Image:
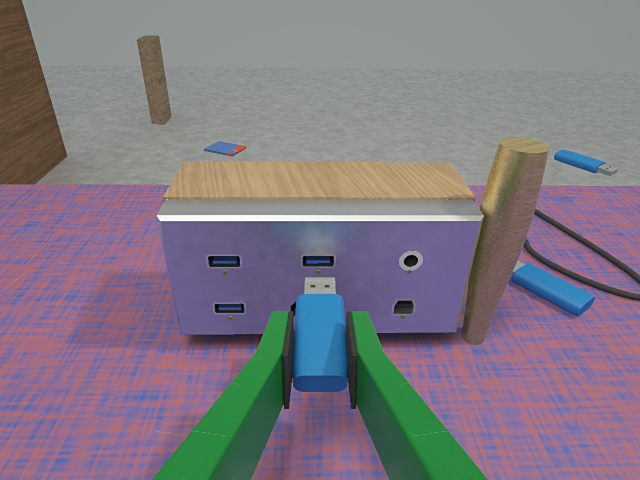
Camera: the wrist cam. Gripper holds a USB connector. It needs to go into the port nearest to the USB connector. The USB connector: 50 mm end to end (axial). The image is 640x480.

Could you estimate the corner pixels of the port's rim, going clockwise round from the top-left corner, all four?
(302, 255), (334, 255), (333, 266), (302, 266)
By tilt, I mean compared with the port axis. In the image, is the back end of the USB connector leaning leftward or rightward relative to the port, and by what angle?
Leftward, 2°
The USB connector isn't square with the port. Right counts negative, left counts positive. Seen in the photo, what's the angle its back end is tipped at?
2°
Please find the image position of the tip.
(320, 281)
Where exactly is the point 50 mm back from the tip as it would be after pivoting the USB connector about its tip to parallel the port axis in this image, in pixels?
(325, 380)
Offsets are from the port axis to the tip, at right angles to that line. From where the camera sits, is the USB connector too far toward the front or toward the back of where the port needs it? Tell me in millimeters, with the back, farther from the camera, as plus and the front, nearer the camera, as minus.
+4.0 mm
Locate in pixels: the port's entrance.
(318, 261)
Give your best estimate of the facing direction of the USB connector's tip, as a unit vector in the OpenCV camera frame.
[0.00, -0.55, 0.84]
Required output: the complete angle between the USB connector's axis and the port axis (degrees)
2°
